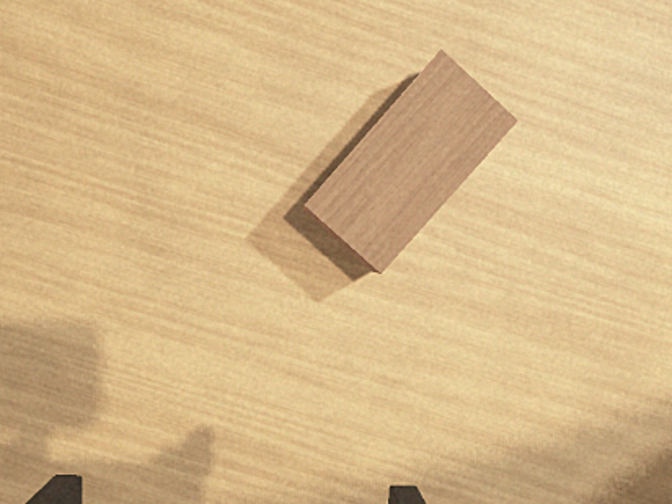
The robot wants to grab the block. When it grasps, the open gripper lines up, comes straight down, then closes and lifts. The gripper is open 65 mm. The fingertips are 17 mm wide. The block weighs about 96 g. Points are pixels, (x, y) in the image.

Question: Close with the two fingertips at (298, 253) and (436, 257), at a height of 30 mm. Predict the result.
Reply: A finger catches its edge, and pushes it aside.
